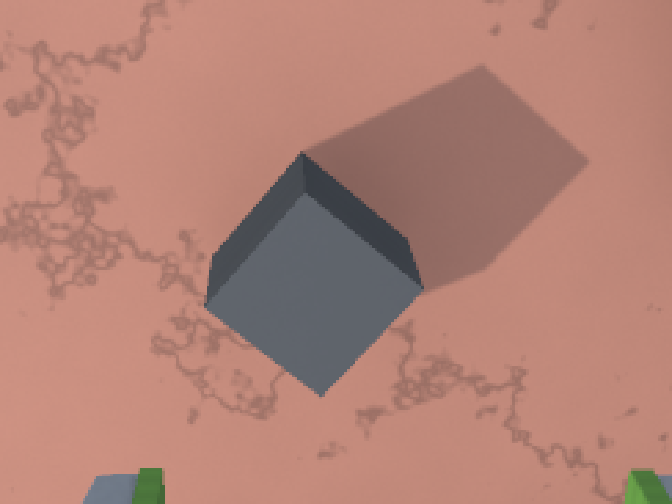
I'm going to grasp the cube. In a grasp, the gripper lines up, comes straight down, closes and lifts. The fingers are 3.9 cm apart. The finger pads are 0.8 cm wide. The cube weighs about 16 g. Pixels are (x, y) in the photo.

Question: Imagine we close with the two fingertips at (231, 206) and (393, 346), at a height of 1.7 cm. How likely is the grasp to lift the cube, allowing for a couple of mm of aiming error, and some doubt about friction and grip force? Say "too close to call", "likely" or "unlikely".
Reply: likely
